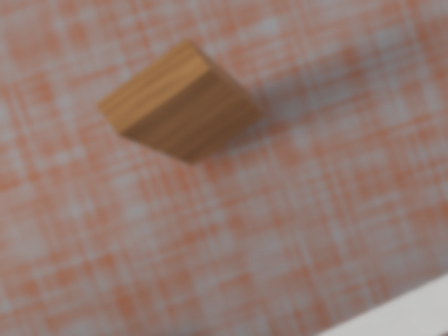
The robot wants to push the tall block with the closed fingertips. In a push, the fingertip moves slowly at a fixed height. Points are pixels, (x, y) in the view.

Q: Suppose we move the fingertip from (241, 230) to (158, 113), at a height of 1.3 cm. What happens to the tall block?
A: It slides, and turns clockwise by about 60° (seen from above).
